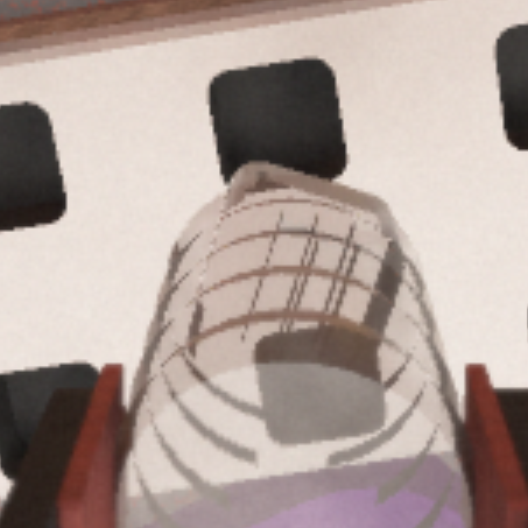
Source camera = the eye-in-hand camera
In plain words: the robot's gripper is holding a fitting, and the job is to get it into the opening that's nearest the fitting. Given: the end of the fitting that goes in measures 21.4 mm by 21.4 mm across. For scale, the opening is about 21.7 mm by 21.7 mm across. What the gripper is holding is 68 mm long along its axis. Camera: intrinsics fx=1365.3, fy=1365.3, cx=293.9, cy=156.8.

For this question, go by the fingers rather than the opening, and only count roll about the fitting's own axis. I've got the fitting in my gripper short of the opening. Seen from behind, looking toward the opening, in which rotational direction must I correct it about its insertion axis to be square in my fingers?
Counter-clockwise
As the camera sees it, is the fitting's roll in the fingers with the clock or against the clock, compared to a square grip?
with the clock
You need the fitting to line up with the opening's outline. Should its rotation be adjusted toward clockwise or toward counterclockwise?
It should be adjusted toward counterclockwise.
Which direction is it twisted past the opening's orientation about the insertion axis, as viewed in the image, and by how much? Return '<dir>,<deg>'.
clockwise,26.0
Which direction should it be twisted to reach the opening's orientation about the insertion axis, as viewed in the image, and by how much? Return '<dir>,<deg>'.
counterclockwise,26.0
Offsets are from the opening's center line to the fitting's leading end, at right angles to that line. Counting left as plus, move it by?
3 mm
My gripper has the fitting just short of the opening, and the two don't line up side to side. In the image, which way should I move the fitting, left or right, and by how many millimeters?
Left, 3 mm
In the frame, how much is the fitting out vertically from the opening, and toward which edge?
3 mm, toward the bottom edge
